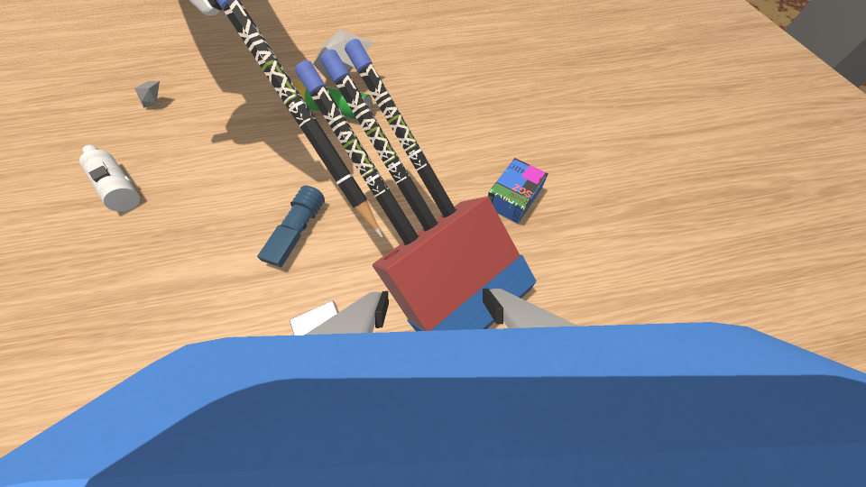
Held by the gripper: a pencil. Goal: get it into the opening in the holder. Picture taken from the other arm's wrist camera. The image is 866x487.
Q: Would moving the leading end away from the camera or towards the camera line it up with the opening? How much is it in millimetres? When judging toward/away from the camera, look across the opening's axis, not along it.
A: Hard to tell from this view: probably between 12.0 mm towards and 0.0 mm. I'd look again from closer, or from another side.
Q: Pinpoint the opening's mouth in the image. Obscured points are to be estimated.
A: (391,254)
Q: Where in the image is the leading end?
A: (382,237)
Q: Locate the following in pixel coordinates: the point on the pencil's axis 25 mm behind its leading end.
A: (356,197)
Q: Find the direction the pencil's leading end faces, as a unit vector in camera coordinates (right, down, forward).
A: [0.51, 0.83, 0.23]
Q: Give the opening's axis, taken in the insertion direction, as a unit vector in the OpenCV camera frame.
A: [0.51, 0.83, 0.23]
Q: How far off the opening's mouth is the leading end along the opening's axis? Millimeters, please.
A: 10.7 mm
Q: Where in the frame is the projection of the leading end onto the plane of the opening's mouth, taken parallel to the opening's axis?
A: (392,253)
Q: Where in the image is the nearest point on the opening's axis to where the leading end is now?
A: (380,238)
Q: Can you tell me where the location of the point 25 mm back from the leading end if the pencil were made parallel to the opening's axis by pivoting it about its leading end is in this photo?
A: (356,197)
